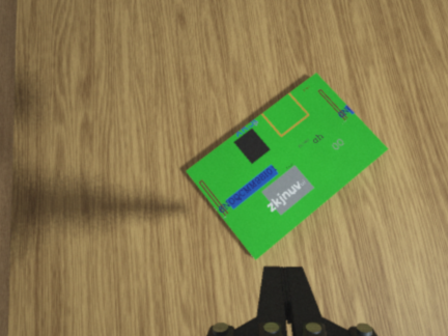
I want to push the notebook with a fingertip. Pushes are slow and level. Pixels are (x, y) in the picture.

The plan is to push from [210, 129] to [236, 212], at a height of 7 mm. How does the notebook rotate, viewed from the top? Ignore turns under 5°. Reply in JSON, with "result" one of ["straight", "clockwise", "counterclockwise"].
{"result": "counterclockwise"}
